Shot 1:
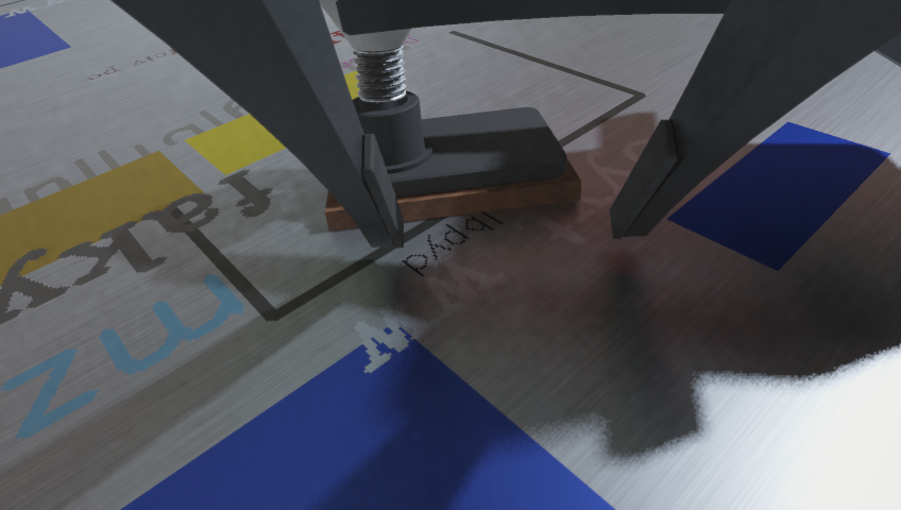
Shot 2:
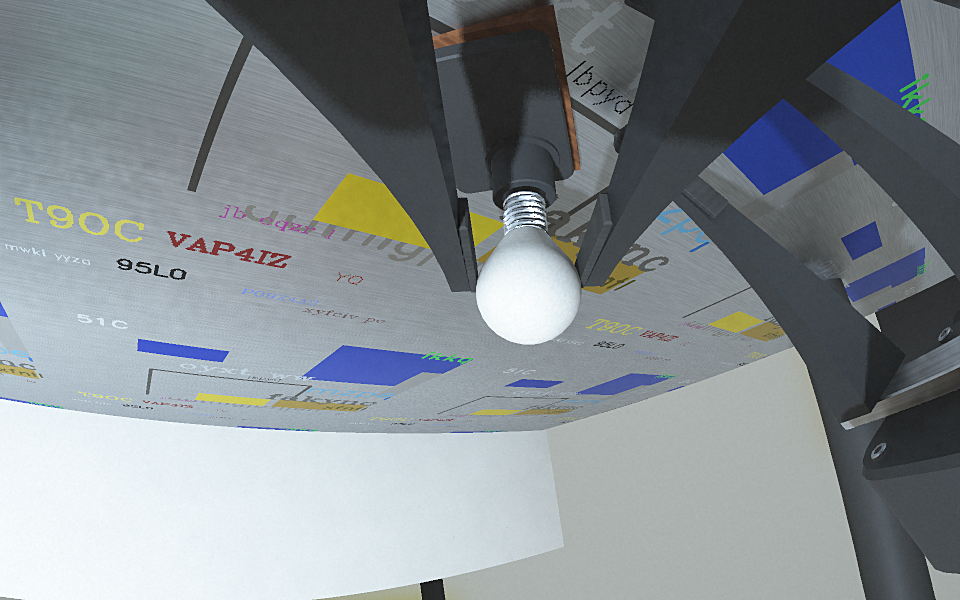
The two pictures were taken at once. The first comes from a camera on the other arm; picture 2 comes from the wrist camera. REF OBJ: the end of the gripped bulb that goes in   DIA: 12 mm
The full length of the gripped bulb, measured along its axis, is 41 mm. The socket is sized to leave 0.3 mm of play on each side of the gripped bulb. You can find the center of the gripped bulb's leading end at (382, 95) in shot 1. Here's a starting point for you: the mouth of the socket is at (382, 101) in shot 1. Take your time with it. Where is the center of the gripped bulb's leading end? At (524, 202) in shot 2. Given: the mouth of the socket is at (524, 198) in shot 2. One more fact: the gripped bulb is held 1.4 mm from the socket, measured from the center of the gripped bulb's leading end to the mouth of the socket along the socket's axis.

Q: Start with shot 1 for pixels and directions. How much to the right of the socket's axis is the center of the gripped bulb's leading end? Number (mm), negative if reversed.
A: 0
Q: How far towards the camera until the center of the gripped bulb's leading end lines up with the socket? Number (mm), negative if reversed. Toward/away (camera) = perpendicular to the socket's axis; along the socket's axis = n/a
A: 0
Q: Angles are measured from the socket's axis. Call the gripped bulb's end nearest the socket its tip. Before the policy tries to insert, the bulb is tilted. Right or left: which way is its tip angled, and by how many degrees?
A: Left, 4 degrees
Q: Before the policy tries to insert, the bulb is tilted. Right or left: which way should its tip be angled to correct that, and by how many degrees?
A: Right, 4 degrees
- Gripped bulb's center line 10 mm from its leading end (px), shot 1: (378, 53)
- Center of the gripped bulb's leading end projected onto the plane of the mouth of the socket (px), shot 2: (523, 198)
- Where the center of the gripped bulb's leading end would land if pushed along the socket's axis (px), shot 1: (383, 101)
